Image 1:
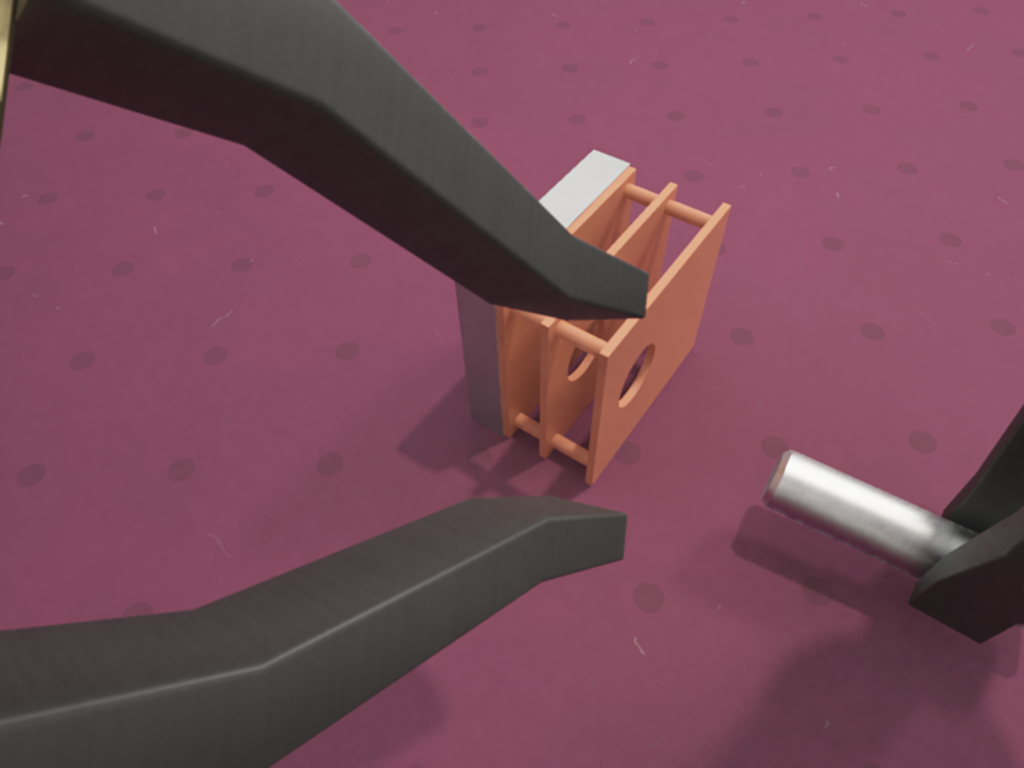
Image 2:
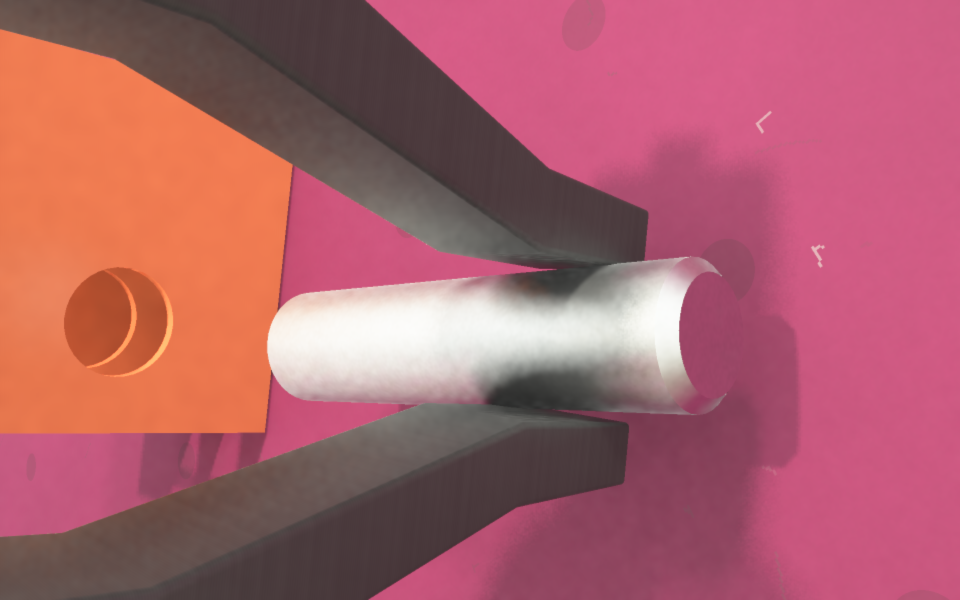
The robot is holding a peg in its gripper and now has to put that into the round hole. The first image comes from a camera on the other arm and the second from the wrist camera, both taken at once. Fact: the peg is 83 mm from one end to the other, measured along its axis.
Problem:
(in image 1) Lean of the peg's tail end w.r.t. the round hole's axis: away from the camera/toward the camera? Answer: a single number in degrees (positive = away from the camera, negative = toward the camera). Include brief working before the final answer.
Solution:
Tip at (772, 475)
50 mm back along its center line: (936, 551)
If it were straight, that would be at (936, 560)
The difference has a component of 3.7 px away from the camera
At about 0.75 px/mm, that's 3.7 / 0.75 = 4.9 mm
Its tail end leans asin(4.9 / 50) = 6° that way, so its tip points toward the camera
Answer: 6
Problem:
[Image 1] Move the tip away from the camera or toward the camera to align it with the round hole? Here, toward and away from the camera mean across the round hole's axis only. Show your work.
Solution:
Image 1: tip at (772, 475), round hole at (637, 375)
Image 2: tip at (306, 346), round hole at (120, 322)
Let g be the gap along the axis, d the offset away from image 1's camera, and s the offset downward in image 1
s ≈ 8.7 mm
In image 1 it looks 51.5 mm out along the axis: 0.97 g + 0.23 d = 51.5
In image 2 it looks -0.4 mm across the axis (down is positive): -0.64 d + 0.77 s = -0.4
Solving: g = 50.5 mm, d = 11.1 mm
Answer: Toward
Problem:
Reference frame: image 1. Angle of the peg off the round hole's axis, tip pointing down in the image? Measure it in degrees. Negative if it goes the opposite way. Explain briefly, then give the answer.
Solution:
Tip at (772, 475)
50 mm back along its center line: (936, 551)
If it were straight, that would be at (936, 560)
The difference has a component of 8.3 px up in the image
At about 3.43 px/mm, that's 8.3 / 3.43 = 2.4 mm
Its tail end leans asin(2.4 / 50) = 3° that way, so its tip points down in the image
Answer: 3
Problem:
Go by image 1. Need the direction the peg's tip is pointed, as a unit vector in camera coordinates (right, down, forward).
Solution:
[-0.87, -0.41, 0.27]
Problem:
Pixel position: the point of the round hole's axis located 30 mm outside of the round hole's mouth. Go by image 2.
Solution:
(184, 331)
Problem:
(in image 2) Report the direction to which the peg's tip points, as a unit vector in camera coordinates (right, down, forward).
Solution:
[-0.73, 0.05, 0.69]
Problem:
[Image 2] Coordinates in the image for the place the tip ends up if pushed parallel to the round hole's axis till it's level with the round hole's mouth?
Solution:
(182, 329)
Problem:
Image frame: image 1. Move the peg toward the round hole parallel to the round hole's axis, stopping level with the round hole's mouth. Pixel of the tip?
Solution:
(631, 402)
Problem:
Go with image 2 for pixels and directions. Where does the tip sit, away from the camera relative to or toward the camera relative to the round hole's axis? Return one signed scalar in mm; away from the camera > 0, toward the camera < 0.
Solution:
14.1
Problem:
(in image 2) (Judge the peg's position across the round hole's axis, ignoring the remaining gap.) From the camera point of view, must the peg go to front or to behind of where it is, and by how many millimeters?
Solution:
To front, 14.1 mm
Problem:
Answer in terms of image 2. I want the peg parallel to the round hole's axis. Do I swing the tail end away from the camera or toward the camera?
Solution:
Toward
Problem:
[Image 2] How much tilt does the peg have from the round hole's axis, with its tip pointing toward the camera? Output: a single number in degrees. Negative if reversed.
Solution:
3
